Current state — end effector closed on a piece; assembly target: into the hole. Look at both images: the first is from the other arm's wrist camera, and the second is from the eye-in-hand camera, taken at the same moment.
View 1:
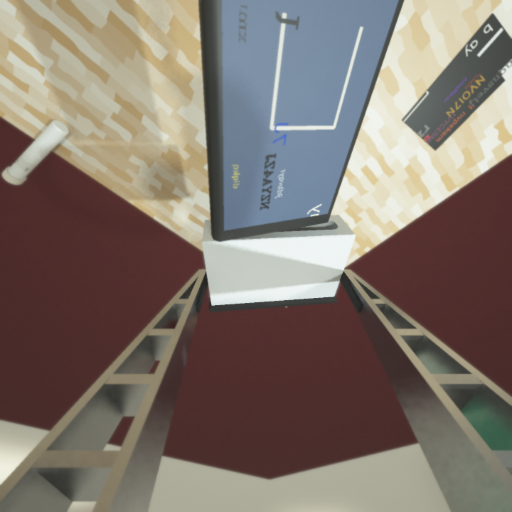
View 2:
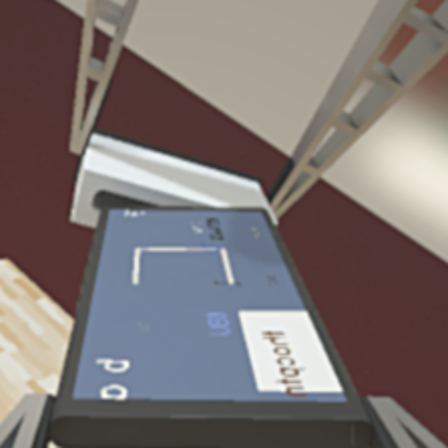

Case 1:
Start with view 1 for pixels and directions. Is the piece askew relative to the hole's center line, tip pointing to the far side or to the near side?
far side
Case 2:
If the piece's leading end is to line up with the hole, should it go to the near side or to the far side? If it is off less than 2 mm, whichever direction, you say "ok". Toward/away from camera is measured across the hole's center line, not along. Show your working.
View 1: tip at [274, 226], hole at [277, 226]
View 2: tip at [184, 217], hole at [174, 222]
Let g be the gap along the axis, d the offset away from view 1's camera, and s the offset to the right in view 1
s ≈ -1.3 mm
In view 1 it looks -0.1 mm out along the axis: 0.86 g + 0.52 d = -0.1
In view 2 it looks 3.1 mm across the axis (right is positive): -0.65 d - 0.76 s = 3.1
Solving: g = 1.8 mm, d = -3.2 mm
So: far side
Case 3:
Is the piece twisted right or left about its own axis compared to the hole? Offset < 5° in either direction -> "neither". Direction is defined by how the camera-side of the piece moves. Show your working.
Across its tip, its midline runs from [212, 237] to [326, 217]
Matched to the hole, that would run from [210, 226] to [334, 227]
So it's rolled about 16° right
So: right
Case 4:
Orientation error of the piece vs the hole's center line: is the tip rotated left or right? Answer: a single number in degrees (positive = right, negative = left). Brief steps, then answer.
Tip at [274, 226]
50 mm back along its center line: [298, 77]
If it were straight, that would be at [287, 76]
The difference has a component of 11.8 px right
At about 3.55 px/mm, that's 11.8 / 3.55 = 3.3 mm
Its rear end leans asin(3.3 / 50) = 4° that way, so its tip points left
So: -4
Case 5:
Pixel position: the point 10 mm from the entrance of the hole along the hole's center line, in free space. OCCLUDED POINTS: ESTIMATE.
[279, 206]
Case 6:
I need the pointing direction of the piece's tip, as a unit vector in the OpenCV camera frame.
[-0.08, 0.75, 0.66]
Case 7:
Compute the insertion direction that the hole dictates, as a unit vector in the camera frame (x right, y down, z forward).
[-0.02, 0.78, 0.63]
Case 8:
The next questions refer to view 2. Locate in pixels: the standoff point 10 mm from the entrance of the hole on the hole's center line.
[177, 234]
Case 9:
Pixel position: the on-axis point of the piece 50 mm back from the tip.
[191, 280]
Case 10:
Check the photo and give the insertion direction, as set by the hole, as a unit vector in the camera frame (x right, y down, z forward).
[-0.03, -0.57, 0.82]
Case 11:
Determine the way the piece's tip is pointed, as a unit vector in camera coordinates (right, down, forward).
[0.01, -0.52, 0.85]
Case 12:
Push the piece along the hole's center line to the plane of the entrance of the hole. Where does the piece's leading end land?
[183, 215]
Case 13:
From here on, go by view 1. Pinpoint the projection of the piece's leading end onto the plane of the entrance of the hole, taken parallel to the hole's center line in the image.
[274, 230]
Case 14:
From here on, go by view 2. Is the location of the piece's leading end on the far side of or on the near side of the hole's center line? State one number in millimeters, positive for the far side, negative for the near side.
-1.7
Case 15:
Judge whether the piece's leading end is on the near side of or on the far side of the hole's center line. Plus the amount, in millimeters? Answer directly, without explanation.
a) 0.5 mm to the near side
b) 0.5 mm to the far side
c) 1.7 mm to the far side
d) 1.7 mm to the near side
d
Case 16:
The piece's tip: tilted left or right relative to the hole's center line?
right
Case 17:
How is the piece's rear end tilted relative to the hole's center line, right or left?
left
